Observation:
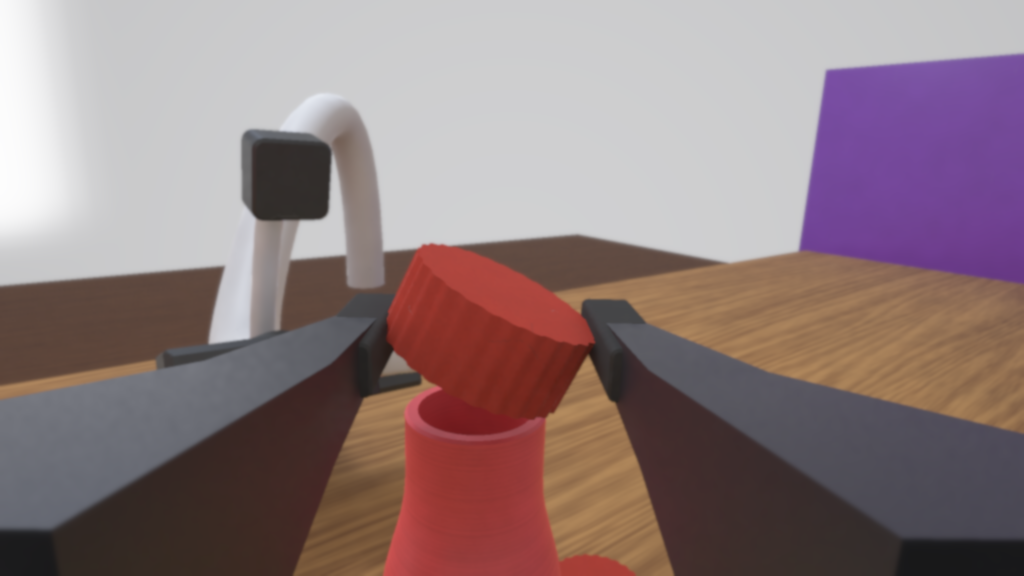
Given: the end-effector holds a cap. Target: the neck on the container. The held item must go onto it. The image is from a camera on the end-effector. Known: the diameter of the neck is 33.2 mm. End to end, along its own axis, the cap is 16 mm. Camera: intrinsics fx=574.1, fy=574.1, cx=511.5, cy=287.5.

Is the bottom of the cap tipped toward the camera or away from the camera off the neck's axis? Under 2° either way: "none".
Away

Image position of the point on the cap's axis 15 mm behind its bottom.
(506, 296)

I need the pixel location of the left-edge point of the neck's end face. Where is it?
(408, 407)

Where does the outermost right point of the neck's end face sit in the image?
(542, 407)

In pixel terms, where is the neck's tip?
(475, 407)

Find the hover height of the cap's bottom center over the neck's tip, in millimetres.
18 mm

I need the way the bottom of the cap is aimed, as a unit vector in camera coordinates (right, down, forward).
[-0.45, 0.86, 0.23]

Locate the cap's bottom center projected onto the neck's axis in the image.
(477, 336)

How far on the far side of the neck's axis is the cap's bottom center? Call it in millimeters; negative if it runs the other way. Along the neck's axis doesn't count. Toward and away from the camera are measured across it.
-15

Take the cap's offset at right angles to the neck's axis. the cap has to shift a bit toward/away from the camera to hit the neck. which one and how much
away, 15 mm

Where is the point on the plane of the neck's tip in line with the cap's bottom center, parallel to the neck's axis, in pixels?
(471, 438)

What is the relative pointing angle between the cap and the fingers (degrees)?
88°

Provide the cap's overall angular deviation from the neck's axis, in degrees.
25°
